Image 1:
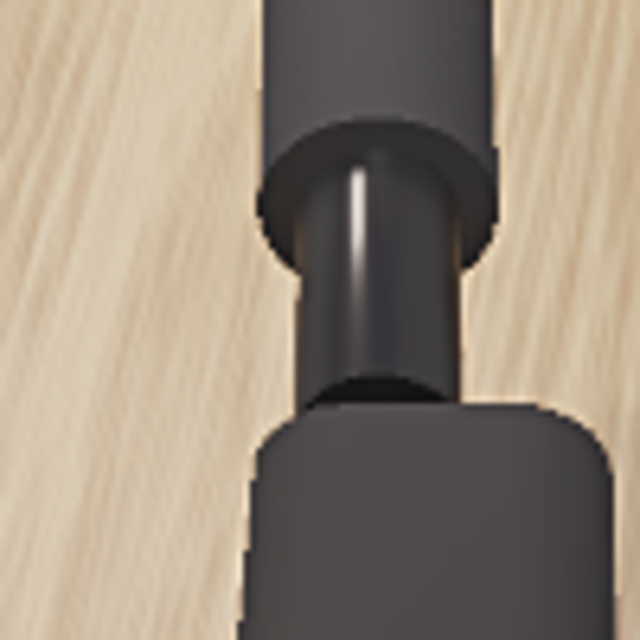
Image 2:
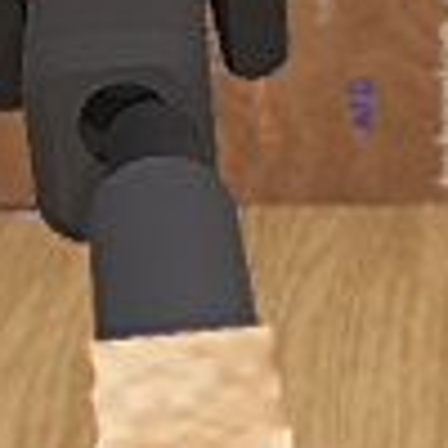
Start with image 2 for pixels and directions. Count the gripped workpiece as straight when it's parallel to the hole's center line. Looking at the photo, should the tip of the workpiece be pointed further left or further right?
It should be pointed further right.
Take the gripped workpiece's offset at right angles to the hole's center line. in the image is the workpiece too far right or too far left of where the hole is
too far right
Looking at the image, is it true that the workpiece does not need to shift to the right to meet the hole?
Yes
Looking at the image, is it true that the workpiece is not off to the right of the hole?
No
